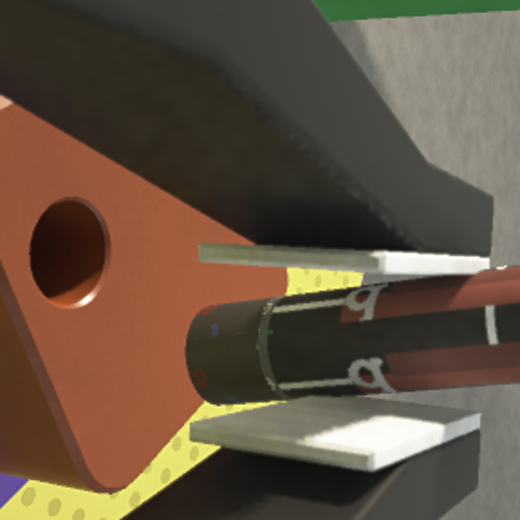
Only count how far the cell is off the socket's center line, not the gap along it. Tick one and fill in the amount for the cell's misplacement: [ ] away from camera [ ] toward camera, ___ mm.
Away from camera, 3.1 mm
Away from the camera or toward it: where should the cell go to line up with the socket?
Toward it
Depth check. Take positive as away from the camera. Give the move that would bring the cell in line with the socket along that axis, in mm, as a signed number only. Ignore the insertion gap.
-3.1
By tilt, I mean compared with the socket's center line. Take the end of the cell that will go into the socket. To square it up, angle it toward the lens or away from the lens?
Toward the lens
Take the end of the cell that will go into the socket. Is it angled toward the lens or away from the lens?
Away from the lens
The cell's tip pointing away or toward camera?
away
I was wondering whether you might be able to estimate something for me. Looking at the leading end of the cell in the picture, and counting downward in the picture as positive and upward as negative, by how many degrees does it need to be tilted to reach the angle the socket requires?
-10°
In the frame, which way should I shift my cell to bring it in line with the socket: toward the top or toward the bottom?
top
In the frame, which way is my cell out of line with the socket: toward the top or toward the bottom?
bottom
